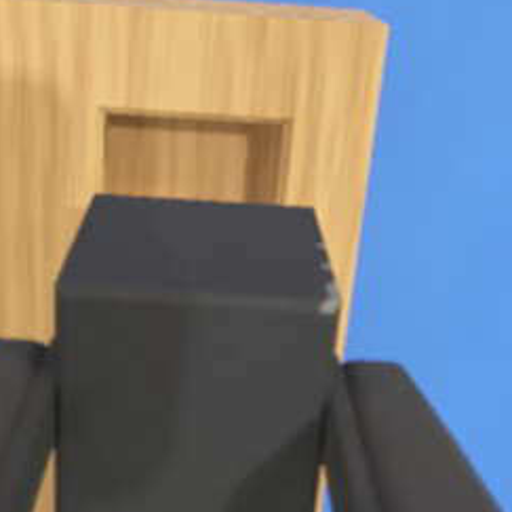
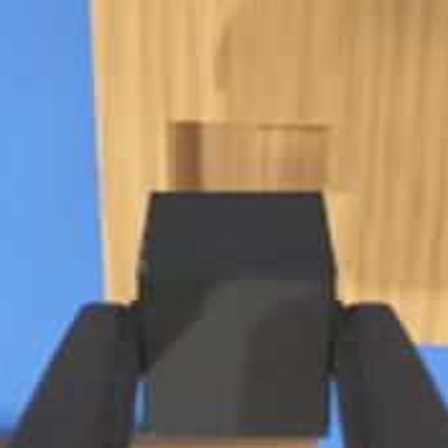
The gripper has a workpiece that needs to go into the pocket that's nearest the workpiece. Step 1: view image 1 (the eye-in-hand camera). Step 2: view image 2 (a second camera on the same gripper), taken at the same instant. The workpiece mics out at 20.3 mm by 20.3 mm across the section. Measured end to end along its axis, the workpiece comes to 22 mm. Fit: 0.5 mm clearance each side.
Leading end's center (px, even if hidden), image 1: [198, 297]
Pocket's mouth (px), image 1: [189, 206]
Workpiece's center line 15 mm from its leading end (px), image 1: [193, 373]
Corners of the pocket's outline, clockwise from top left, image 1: [103, 114], [285, 126], [267, 291], [98, 282]
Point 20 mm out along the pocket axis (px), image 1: [191, 269]
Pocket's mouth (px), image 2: [249, 197]
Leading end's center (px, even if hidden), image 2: [236, 266]
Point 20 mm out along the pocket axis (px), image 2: [243, 258]
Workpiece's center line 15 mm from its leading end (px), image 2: [236, 327]
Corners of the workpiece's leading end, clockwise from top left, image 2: [156, 194], [317, 194], [311, 334], [161, 334]
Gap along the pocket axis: 24 mm
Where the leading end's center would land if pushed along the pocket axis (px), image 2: [245, 190]
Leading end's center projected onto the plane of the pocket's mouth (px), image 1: [193, 214]

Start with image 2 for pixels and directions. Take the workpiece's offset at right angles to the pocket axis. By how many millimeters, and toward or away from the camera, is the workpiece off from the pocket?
1 mm toward the camera.

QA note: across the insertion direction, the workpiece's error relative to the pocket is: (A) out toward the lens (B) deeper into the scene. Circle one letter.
A

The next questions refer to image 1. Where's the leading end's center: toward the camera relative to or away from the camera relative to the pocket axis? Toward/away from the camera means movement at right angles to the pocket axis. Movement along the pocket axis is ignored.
Away

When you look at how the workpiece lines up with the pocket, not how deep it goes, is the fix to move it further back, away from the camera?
No
